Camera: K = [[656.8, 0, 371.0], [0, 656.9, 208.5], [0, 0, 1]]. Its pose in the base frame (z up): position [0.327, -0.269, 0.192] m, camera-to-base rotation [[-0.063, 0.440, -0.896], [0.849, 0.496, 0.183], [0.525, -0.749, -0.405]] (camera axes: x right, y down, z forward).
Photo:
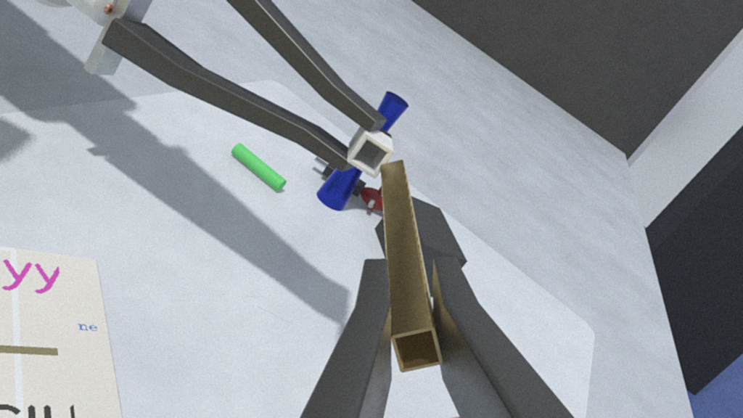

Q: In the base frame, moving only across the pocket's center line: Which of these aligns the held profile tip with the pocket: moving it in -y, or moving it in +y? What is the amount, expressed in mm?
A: 12 mm -y

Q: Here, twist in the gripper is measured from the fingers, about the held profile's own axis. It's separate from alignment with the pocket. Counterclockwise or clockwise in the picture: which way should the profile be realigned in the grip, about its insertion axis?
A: clockwise

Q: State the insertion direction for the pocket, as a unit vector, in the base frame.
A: [-0.99, 0.00, -0.13]

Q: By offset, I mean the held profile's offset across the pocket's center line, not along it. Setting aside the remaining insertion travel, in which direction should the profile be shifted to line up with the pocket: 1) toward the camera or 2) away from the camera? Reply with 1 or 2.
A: 1

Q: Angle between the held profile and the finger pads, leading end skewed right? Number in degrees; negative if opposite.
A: 0

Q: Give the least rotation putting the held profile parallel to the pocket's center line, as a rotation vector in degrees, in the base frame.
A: [0, 0, 0]

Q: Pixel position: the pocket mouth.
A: (370, 156)

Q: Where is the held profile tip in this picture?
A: (394, 173)

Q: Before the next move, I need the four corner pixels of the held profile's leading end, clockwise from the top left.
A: (379, 164), (402, 159), (408, 181), (385, 186)

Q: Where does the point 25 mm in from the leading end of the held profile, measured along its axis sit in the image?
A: (396, 191)

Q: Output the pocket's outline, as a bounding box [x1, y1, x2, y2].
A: [353, 139, 387, 172]

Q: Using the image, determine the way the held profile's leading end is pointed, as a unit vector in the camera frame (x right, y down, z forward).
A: [0.00, -0.34, 0.94]

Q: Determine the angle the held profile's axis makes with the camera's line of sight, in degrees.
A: 17

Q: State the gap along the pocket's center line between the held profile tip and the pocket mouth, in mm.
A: 0

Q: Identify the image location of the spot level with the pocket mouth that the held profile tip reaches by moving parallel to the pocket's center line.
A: (394, 172)

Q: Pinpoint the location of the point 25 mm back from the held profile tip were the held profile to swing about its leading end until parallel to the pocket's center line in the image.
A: (396, 191)

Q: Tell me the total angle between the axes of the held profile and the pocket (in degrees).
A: 0
